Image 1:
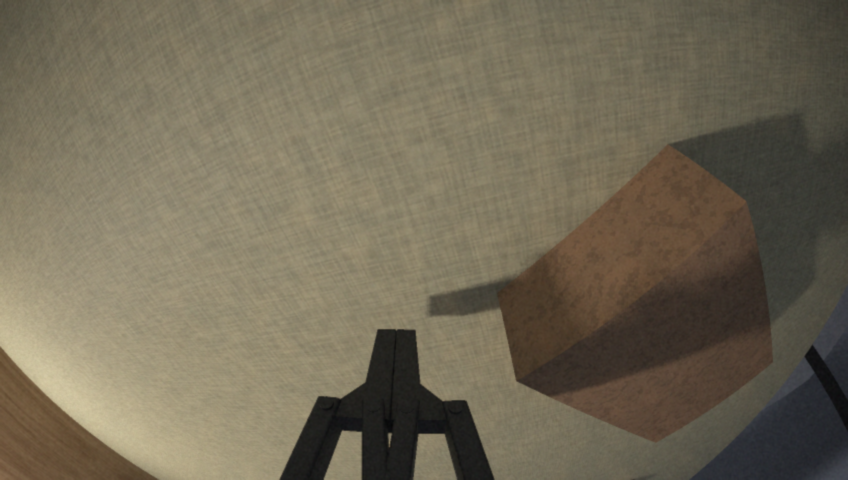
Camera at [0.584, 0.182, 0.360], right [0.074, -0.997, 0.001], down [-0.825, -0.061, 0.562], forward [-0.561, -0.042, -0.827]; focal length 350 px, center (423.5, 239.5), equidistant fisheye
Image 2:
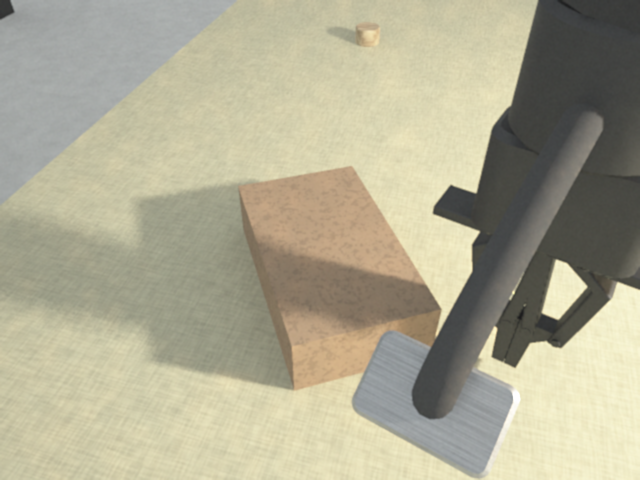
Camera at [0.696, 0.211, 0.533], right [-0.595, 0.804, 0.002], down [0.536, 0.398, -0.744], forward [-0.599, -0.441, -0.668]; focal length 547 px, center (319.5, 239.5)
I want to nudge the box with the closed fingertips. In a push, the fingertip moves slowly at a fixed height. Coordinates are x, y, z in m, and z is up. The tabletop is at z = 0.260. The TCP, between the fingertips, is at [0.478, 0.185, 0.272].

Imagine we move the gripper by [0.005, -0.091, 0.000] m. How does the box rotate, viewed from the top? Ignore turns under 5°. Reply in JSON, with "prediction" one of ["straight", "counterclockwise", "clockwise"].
{"prediction": "clockwise"}
